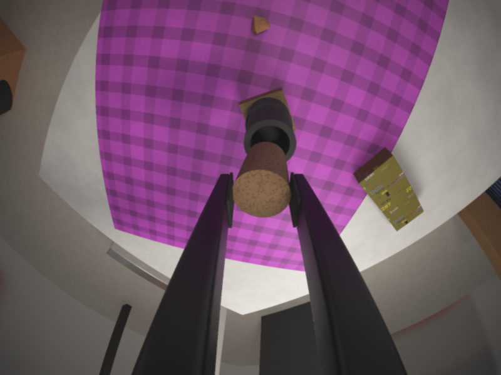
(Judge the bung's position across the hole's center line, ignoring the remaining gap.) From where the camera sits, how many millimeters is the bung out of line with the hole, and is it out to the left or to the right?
3.1 mm, to the left
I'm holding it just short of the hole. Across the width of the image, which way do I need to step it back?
To the right.
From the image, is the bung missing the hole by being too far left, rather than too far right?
Yes
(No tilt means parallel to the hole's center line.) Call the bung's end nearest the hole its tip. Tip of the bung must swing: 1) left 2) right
1
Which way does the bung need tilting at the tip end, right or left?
Left
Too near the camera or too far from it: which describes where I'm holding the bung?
Too far from it.
